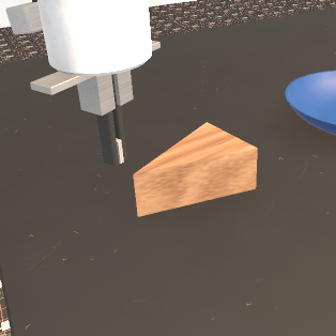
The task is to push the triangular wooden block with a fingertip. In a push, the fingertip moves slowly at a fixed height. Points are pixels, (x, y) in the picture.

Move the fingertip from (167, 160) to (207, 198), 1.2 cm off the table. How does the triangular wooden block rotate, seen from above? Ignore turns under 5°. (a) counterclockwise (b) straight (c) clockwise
a
